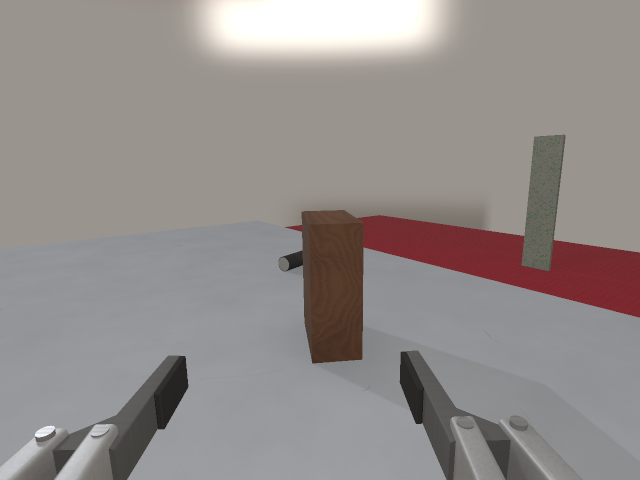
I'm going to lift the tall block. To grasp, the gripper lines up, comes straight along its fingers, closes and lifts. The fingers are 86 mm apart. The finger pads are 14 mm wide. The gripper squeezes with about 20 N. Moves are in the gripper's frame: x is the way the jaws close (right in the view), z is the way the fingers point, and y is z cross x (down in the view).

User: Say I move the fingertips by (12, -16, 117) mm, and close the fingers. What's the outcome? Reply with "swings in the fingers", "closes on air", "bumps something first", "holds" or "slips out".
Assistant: holds

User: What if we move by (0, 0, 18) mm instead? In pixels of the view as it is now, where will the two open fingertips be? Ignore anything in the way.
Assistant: (200, 349) and (391, 346)

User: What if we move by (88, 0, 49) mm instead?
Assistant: (383, 317) and (542, 314)
